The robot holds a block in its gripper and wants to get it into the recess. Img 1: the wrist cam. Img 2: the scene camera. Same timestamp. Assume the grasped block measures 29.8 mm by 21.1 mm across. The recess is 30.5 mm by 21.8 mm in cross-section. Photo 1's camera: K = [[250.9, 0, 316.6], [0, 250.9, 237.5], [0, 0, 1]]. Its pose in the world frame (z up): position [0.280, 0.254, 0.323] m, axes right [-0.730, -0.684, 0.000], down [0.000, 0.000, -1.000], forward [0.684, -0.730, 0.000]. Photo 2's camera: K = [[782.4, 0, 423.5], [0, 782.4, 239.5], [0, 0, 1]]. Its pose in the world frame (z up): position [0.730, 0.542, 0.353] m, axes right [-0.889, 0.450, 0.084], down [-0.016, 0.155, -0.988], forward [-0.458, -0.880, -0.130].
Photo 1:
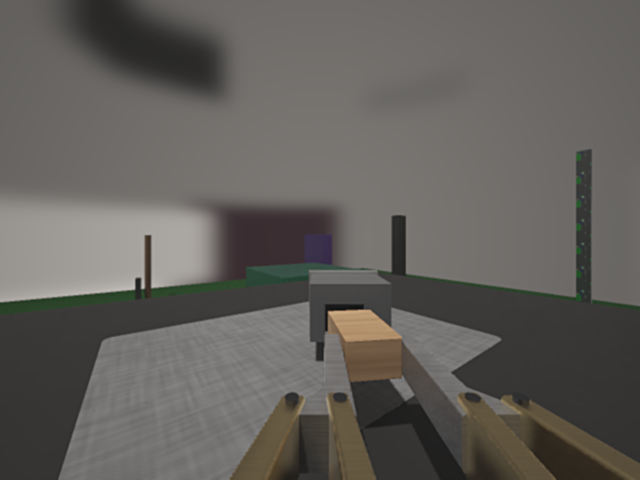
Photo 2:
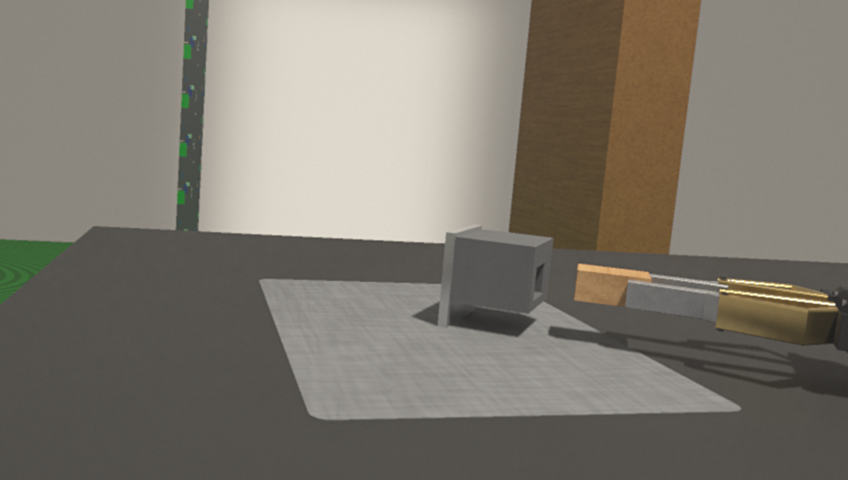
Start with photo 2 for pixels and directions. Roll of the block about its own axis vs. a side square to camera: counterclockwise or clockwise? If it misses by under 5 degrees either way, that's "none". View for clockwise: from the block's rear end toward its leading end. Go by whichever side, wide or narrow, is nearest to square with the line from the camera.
counterclockwise
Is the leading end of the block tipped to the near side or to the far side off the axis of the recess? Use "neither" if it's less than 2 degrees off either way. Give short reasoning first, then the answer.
If it were straight, the block would be seen about 82° from end-on
It's seen about 90° from end-on
Its rear end leans 90 - 82 = 8° to the far side, so its leading end points to the near side
Answer: near side
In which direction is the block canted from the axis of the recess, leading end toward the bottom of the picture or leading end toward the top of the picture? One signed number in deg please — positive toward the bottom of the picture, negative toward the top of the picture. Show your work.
Leading end at (576, 281)
30 mm back along its center line: (619, 287)
If it were straight, that would be at (619, 287)
The difference has a component of 0.7 px toward the top of the picture
At about 1.45 px/mm, that's 0.7 / 1.45 = 0.5 mm
Its rear end leans asin(0.5 / 30) = 1° that way, so its leading end points toward the bottom of the picture
Answer: 1
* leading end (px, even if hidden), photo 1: (348, 325)
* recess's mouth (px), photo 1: (344, 318)
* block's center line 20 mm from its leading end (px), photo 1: (357, 336)
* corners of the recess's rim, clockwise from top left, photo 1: (325, 305), (363, 305), (363, 332), (325, 332)
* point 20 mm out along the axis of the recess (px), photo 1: (347, 327)
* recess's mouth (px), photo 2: (539, 281)
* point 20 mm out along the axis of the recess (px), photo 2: (567, 285)
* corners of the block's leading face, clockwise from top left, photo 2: (578, 264), (574, 292), (573, 299), (577, 270)
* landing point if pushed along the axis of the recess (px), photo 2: (540, 276)
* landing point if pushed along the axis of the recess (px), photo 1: (344, 314)
